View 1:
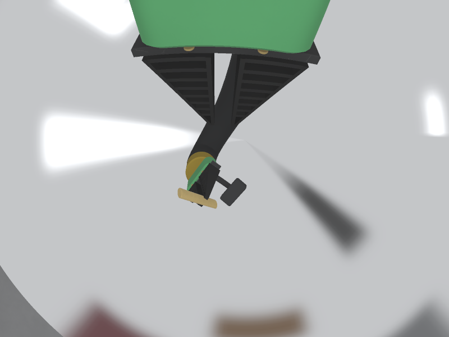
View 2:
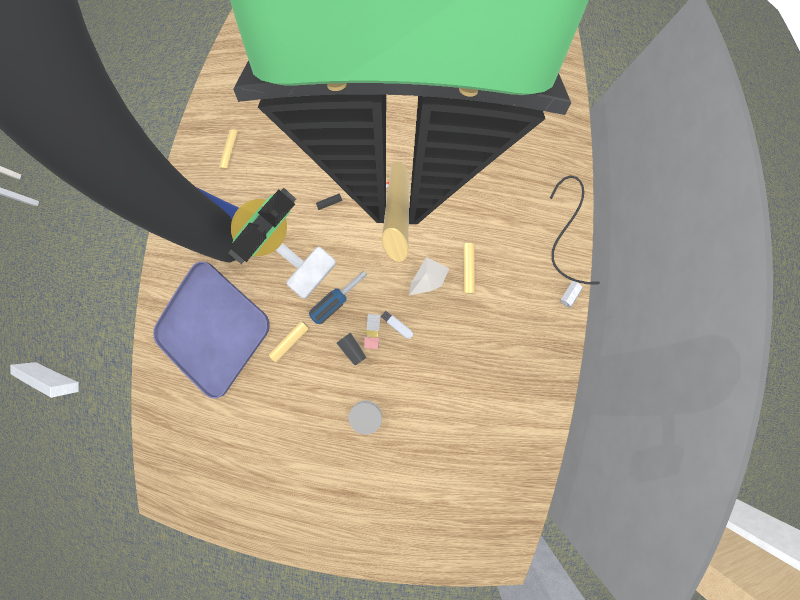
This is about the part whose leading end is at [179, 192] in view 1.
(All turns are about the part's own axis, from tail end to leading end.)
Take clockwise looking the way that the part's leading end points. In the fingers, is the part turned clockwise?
no

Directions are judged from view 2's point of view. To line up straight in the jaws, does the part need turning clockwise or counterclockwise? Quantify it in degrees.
19° clockwise
